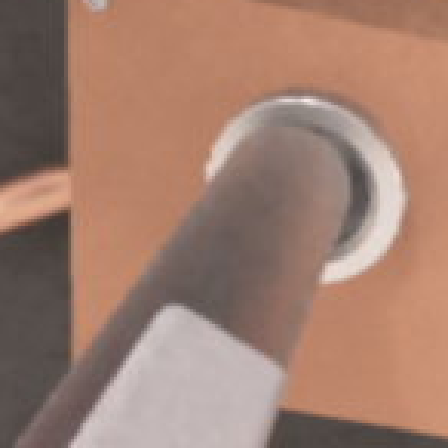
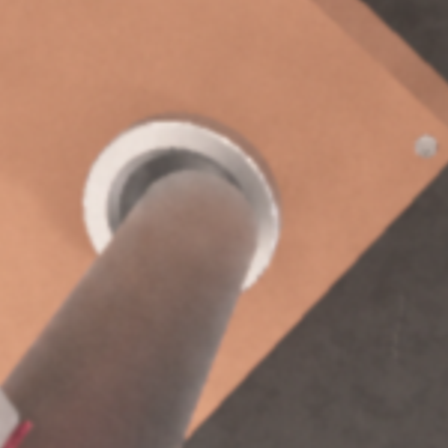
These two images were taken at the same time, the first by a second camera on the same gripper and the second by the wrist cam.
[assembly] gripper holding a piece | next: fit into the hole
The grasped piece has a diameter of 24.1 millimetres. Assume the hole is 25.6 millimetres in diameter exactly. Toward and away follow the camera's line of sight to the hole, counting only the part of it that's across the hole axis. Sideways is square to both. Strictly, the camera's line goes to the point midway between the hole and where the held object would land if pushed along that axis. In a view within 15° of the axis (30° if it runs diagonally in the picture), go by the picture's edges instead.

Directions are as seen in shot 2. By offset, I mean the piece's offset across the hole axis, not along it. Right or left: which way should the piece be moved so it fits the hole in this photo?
left
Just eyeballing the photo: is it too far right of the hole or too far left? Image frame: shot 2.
It's too far right.
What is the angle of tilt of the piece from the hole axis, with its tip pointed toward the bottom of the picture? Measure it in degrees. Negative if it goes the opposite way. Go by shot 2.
-0.4
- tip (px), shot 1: [287, 186]
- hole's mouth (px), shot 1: [304, 196]
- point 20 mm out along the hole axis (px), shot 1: [285, 239]
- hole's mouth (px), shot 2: [180, 220]
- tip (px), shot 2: [197, 230]
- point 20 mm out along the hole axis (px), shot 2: [154, 257]
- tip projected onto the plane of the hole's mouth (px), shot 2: [203, 221]
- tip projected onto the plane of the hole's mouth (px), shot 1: [292, 177]
